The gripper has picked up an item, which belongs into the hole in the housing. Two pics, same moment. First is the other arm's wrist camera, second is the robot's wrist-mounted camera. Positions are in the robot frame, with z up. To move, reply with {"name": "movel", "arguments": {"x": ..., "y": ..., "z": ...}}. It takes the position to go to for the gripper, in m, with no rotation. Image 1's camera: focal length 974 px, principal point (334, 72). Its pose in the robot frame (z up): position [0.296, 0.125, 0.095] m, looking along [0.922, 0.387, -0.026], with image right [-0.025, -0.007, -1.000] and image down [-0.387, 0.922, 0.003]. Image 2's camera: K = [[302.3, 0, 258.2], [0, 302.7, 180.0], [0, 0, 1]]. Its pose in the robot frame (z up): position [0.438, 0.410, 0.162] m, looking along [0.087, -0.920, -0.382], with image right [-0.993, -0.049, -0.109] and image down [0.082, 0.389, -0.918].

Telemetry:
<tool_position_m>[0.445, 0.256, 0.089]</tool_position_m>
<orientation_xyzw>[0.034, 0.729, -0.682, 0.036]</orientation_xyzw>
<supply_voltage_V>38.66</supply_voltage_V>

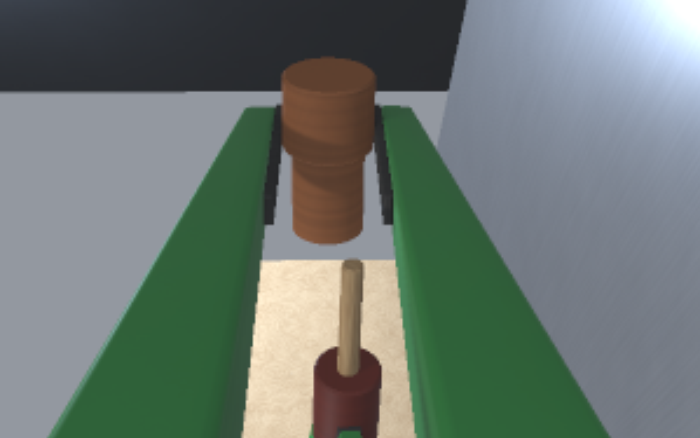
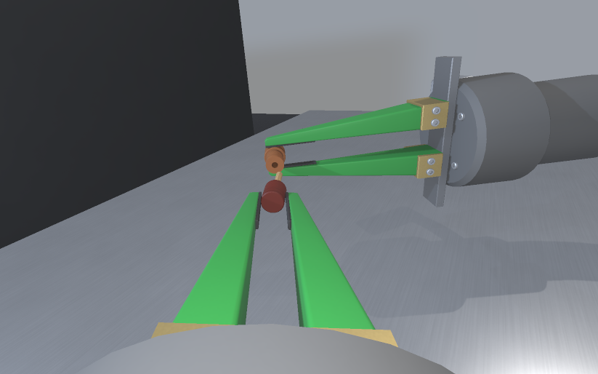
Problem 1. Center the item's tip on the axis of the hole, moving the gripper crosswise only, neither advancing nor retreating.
{"name": "movel", "arguments": {"x": 0.448, "y": 0.256, "z": 0.093}}
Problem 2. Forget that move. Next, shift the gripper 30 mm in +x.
{"name": "movel", "arguments": {"x": 0.475, "y": 0.256, "z": 0.089}}
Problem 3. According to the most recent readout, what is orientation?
[0.034, 0.729, -0.682, 0.036]
